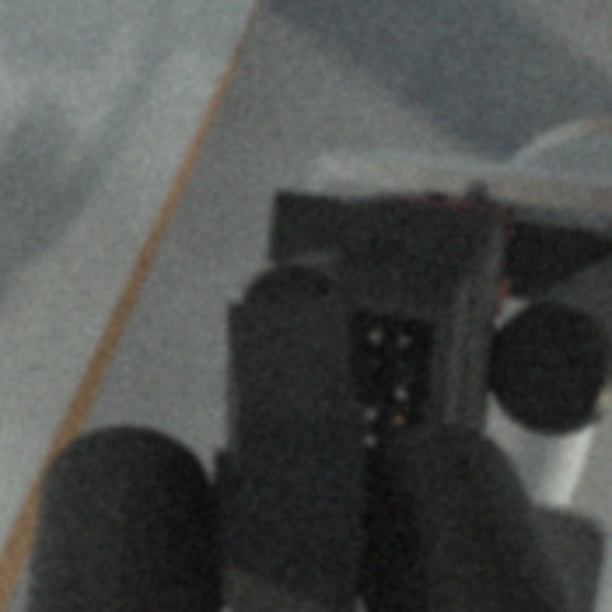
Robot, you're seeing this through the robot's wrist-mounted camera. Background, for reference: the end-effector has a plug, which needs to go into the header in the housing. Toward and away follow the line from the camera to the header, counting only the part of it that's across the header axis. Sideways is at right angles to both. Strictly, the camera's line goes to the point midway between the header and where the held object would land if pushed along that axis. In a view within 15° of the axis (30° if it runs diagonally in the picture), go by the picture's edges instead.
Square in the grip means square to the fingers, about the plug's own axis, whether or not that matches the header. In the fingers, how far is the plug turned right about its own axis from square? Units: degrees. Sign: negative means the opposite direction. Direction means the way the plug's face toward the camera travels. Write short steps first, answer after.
Across its leading end, its midline runs from (225, 427) to (324, 426)
Square in the fingers, that would run from (225, 427) to (324, 426)
So it's rolled about 0°
Answer: 0
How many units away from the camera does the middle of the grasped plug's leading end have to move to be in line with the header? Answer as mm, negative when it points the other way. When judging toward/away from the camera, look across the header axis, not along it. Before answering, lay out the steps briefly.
Leading end at (274, 427), header at (381, 424)
Gap along the axis ≈ 24.8 mm
Pushed straight in, it lands at (344, 311)
Its miss has a component of 81.4 px towards the camera
Scale that way ≈ 8.55 px/mm
Offset = 81.4 / 8.55 = 9.5 mm
Answer: +9.5
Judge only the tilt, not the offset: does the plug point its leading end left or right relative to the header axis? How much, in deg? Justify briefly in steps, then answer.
Leading end at (274, 427)
20 mm back along its center line: (297, 564)
If it were straight, that would be at (198, 554)
The difference has a component of 92.6 px right
At about 13.85 px/mm, that's 92.6 / 13.85 = 6.7 mm
Its tail end leans asin(6.7 / 20) = 20° that way, so its leading end points left
Answer: Left, 20°
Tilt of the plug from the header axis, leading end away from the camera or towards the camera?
Away
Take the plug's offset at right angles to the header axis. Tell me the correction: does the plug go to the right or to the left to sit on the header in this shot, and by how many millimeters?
To the right, 8.5 millimeters
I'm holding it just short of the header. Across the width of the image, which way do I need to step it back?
To the right.
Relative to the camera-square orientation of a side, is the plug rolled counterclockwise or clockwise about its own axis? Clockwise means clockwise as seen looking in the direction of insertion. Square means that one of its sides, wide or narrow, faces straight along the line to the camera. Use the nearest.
Clockwise
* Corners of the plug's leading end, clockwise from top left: (226, 300), (329, 299), (319, 545), (224, 545)
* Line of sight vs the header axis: 31°
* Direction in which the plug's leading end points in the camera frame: [0.02, -0.37, 0.93]
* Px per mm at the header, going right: 10.0
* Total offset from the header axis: 12.8 mm
